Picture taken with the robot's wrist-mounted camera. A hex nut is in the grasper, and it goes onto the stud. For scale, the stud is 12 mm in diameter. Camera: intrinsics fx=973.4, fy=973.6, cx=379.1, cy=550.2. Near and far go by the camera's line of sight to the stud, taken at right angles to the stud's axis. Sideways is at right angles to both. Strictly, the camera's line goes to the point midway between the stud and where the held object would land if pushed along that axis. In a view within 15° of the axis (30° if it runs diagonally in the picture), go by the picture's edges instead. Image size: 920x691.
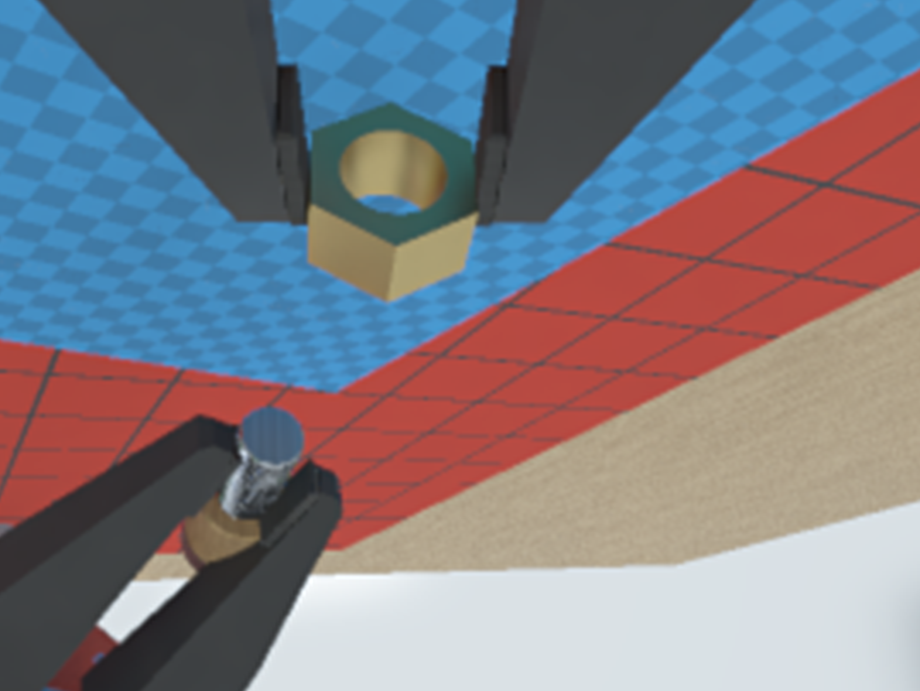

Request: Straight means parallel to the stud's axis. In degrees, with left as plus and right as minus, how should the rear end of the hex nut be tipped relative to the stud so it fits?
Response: -12°

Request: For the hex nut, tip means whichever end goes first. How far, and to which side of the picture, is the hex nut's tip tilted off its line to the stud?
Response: 12° to the right

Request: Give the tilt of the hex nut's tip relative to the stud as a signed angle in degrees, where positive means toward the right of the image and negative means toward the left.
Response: +12°

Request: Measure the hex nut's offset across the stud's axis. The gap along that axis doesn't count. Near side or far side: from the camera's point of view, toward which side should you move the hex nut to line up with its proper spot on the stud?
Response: Near side

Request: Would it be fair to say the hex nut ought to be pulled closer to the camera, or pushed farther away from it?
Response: pulled

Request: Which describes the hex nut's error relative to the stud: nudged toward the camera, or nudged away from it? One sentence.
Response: It's nudged away from the camera.

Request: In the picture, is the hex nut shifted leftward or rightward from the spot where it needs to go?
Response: It's shifted rightward.
